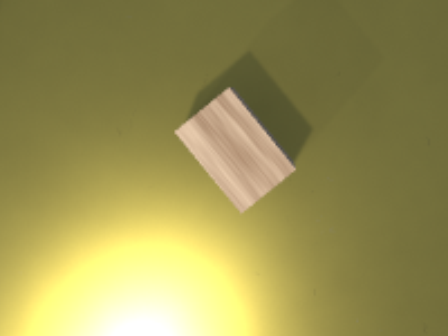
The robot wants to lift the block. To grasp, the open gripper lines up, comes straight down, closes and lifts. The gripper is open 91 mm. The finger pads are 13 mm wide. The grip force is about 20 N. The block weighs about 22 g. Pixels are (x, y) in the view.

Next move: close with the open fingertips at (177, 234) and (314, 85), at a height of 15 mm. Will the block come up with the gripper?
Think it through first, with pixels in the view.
Way in: clear.
The fingers overlap it by 12 mm from their tips.
Width at the pads: 31 mm
Once gripped, the pads press on it about 10° from head-on.
Weight: about 22 g
Center of mass: (237, 147), 7 mm horizontally from the middle of where it's gripped
The pads can hold that.
Answer: Yes.
